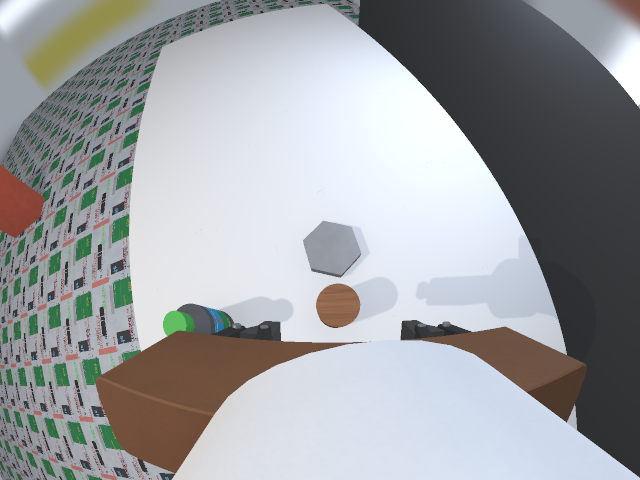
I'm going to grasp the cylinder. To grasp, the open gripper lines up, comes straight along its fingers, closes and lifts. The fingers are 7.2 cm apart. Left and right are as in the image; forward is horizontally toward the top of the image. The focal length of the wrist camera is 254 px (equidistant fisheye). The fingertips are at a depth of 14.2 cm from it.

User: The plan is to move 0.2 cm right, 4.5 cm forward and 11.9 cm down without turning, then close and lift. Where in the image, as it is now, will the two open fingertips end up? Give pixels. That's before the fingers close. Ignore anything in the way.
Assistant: (302, 290) and (369, 290)

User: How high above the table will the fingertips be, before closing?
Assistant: 5.6 cm

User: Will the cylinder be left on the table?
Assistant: No.

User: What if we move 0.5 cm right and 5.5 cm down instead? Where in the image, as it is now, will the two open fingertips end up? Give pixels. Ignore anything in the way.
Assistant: (298, 332) and (387, 331)

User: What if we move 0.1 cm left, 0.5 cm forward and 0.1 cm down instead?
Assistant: (280, 324) and (399, 324)
